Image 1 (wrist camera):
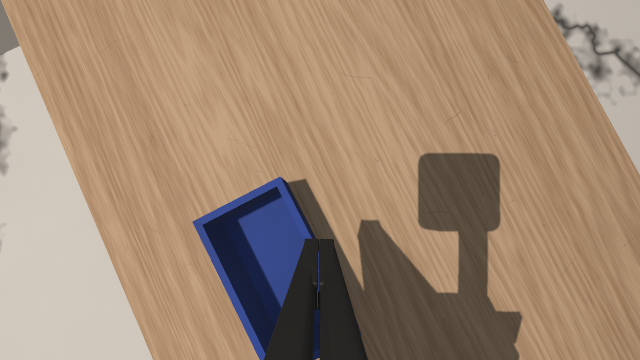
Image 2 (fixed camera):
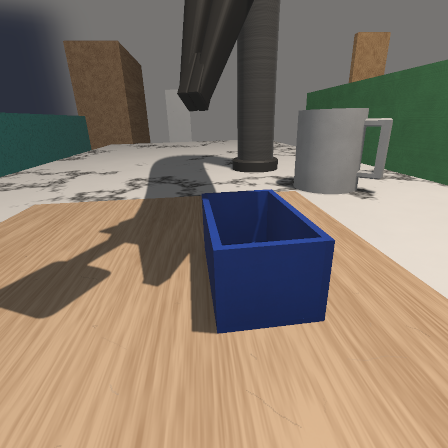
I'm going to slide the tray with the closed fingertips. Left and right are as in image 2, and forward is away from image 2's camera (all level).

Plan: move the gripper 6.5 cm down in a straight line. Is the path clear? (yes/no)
no
